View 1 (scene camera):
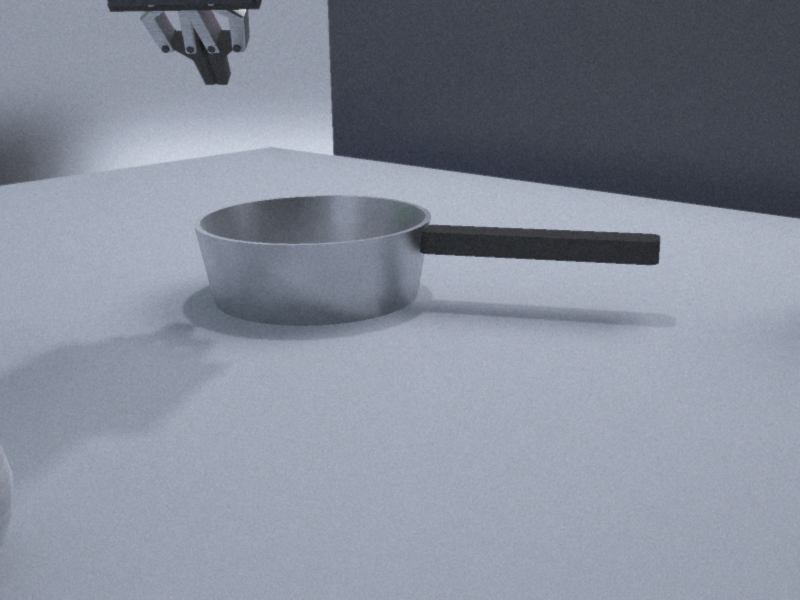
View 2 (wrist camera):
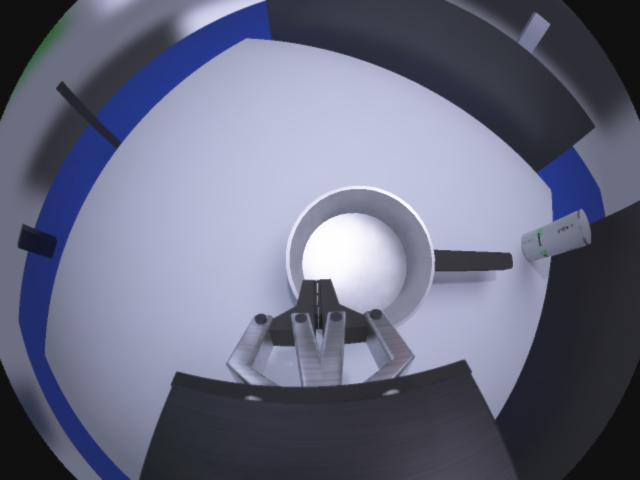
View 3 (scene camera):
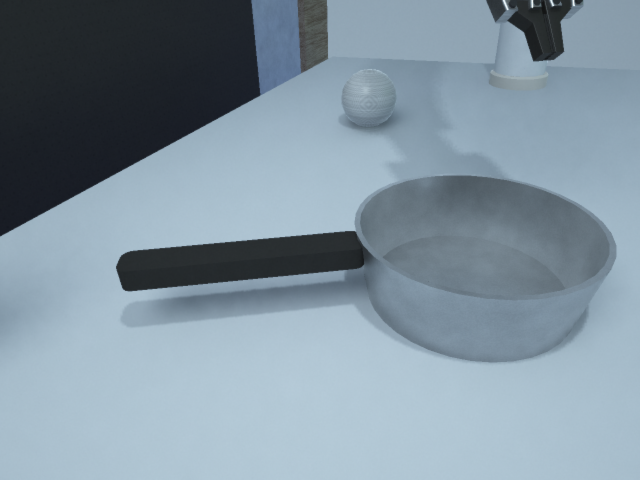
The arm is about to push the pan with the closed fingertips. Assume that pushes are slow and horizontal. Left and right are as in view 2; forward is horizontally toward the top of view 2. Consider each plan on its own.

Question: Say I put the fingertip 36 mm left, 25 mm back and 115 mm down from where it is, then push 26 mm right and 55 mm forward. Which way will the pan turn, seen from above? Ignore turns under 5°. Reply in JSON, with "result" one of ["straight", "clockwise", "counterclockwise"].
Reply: {"result": "clockwise"}

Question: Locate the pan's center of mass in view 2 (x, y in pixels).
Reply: (367, 262)

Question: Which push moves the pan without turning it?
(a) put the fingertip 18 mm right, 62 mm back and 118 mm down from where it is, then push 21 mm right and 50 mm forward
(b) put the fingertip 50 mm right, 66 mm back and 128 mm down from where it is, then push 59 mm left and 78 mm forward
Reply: (a)

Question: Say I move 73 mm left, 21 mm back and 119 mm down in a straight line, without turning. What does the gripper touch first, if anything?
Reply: Nothing

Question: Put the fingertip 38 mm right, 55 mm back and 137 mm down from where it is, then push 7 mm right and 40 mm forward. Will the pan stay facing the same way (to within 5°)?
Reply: Yes.

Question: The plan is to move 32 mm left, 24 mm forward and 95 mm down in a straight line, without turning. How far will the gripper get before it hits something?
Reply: About 95 mm

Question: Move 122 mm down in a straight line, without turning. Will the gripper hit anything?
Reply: Yes
